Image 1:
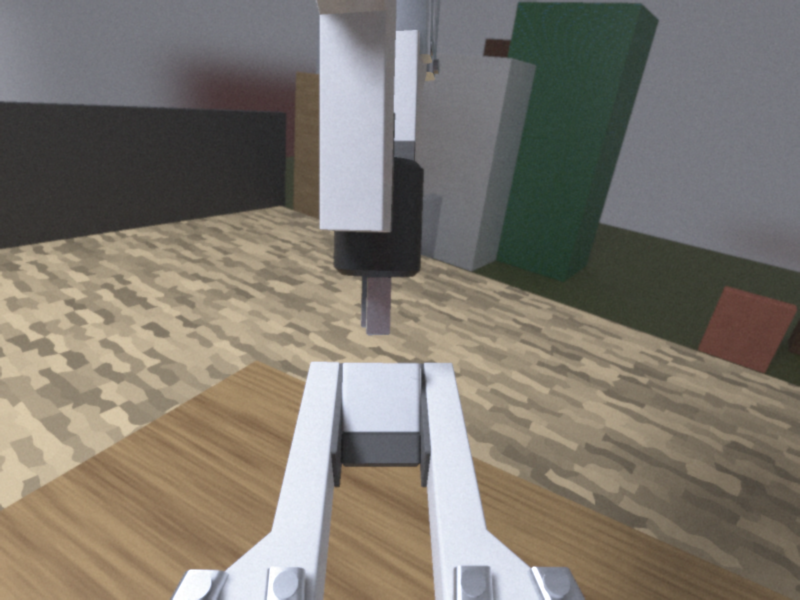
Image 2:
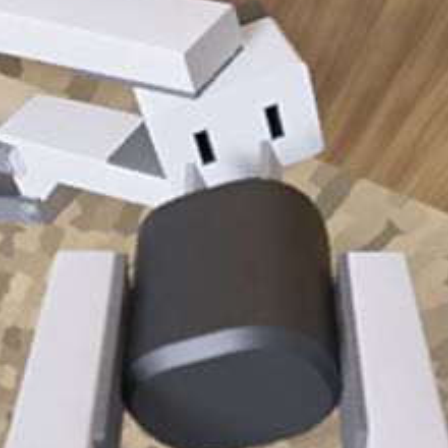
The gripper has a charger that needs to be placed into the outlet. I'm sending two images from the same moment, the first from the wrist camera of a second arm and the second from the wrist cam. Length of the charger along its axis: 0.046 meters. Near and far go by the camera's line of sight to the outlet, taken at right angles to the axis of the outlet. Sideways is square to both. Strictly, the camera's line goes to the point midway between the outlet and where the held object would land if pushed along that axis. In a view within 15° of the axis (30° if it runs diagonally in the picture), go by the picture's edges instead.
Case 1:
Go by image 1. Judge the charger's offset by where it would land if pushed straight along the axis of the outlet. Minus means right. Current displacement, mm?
2.2 mm
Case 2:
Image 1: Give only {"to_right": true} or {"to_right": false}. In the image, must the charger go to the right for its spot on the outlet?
{"to_right": true}
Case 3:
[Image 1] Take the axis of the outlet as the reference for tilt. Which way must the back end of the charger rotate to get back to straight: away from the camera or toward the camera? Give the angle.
Away from the camera, 17°
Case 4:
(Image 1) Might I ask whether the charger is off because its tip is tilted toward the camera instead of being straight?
No
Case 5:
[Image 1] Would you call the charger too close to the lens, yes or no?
Yes
